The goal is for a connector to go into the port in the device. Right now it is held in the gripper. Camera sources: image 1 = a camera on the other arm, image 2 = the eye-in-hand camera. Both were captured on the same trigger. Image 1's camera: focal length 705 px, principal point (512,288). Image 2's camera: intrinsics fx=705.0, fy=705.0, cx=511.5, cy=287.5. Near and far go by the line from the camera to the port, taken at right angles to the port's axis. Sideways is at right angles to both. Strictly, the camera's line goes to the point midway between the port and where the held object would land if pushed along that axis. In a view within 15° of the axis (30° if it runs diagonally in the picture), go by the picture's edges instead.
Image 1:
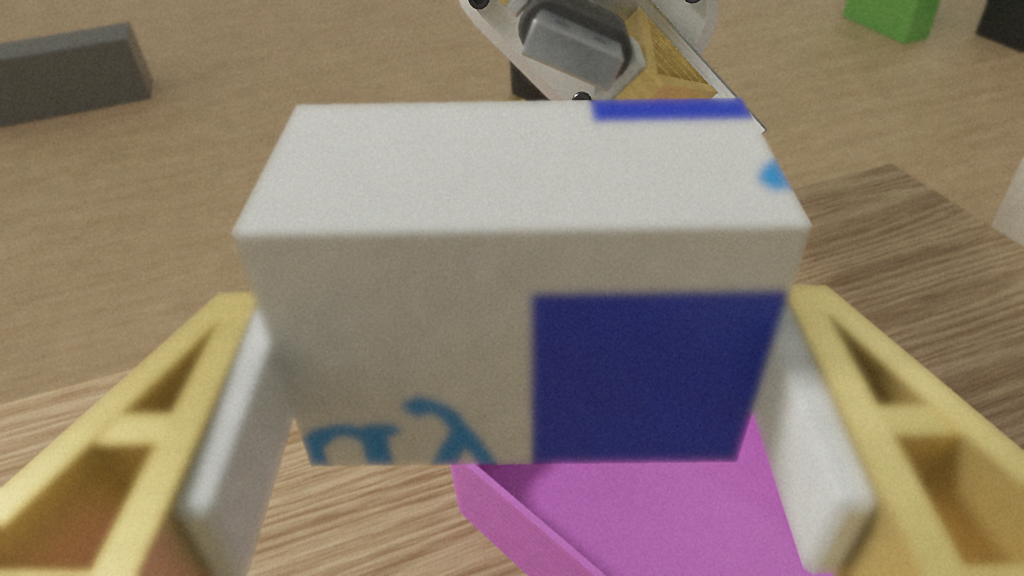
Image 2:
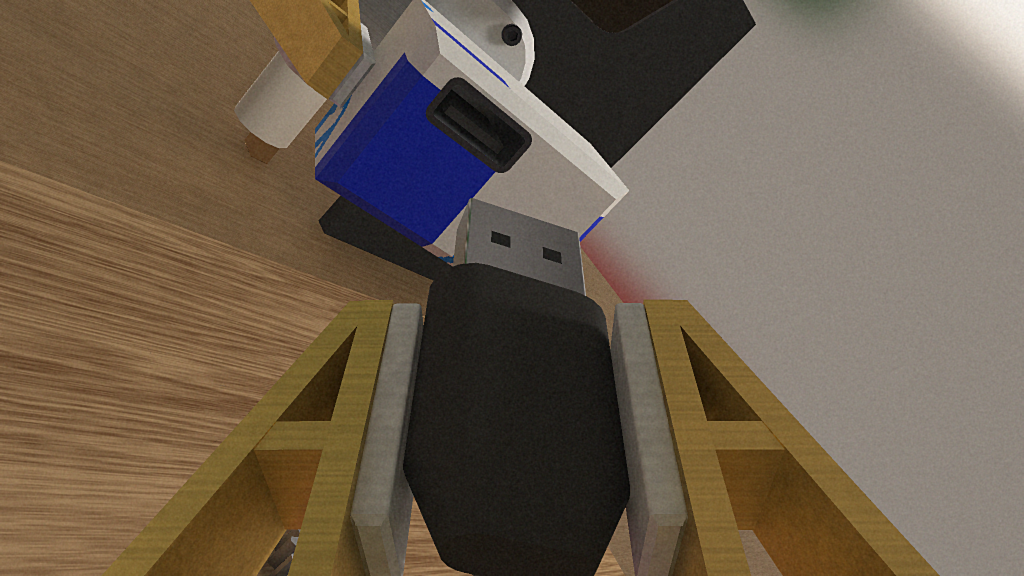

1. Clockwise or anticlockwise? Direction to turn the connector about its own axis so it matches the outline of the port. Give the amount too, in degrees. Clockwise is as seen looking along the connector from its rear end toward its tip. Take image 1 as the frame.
Clockwise, 22°
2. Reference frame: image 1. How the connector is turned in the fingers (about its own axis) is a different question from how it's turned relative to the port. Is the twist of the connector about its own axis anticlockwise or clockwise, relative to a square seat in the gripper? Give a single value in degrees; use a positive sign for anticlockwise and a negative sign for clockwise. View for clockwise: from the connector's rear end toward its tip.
-21
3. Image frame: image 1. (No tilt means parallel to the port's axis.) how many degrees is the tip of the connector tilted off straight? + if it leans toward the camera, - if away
+14°
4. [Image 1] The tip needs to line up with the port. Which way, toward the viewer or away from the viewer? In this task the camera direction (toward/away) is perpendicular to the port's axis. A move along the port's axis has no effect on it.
Toward
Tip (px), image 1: (572,56)
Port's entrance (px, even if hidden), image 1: (590,152)
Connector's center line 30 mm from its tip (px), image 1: (578,25)
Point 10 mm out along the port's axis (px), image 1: (582,103)
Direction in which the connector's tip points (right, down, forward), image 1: [-0.11, 0.46, -0.88]
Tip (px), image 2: (518,230)
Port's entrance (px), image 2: (480,127)
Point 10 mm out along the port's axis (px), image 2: (496,157)
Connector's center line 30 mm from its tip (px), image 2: (518,475)
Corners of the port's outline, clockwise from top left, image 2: (456,82), (527,140), (502,168), (431,113)
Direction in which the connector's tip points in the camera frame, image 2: [0.01, -0.64, 0.77]
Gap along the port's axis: 26 mm
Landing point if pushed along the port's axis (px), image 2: (472,136)
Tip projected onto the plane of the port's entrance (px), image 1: (589,167)
